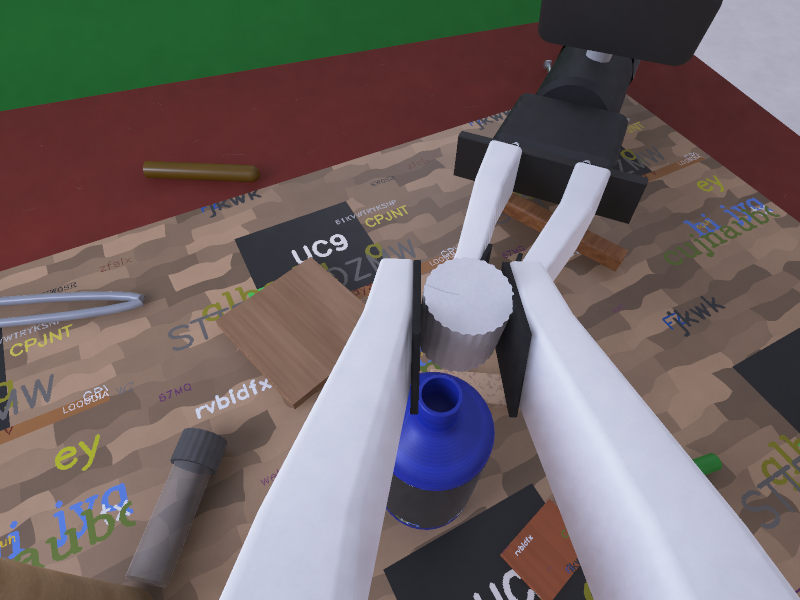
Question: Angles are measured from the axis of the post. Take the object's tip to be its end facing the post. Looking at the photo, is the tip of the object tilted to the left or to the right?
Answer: To the left.

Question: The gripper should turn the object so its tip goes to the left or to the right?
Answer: So the tip goes to the right.

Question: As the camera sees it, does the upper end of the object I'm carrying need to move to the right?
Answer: No

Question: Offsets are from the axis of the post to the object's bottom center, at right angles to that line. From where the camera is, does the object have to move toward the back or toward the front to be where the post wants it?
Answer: back

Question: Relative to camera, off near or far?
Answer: Near

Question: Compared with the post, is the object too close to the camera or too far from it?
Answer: Too close

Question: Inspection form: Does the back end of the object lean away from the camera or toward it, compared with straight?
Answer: The back end leans 5° toward the camera.

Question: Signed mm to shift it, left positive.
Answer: 1.1 mm

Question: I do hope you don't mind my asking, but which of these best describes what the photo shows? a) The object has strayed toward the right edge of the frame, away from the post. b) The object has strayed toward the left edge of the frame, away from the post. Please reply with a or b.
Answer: a

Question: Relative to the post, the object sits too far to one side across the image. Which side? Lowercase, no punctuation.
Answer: right
